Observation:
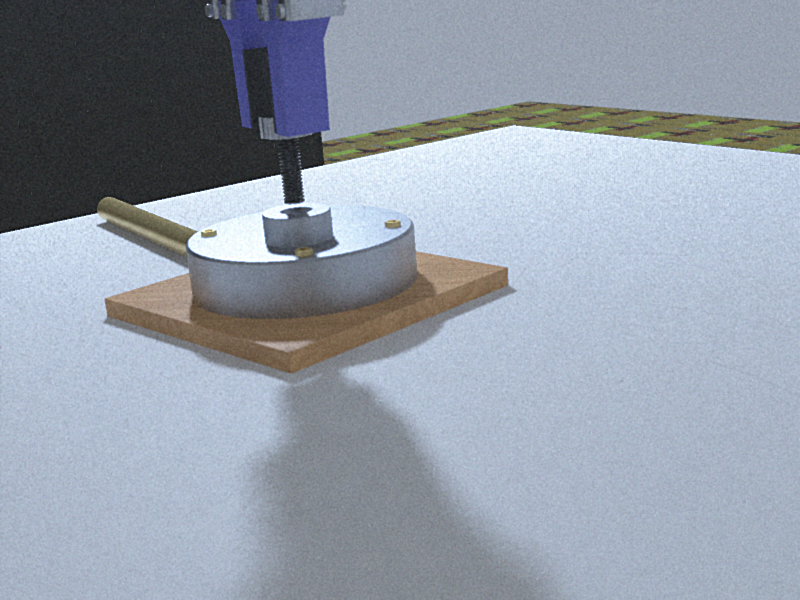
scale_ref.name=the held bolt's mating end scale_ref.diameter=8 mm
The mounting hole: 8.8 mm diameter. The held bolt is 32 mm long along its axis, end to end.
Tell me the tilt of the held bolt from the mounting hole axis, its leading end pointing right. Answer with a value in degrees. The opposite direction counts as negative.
0
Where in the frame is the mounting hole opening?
[296, 210]
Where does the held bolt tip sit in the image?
[294, 202]
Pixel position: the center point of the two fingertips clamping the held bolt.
[284, 128]
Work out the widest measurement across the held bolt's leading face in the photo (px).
21
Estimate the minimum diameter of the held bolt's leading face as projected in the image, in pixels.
4
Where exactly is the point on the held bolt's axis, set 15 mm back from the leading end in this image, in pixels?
[290, 161]
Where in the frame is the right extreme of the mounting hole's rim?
[308, 209]
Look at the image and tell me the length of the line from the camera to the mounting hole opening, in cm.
40.9 cm
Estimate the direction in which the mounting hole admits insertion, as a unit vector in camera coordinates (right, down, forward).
[0.08, 0.95, 0.30]
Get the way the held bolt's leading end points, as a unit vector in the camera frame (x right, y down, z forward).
[0.07, 0.95, 0.30]
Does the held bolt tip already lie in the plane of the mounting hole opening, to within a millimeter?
No
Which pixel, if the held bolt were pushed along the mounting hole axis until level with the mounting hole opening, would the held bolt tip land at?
[295, 210]
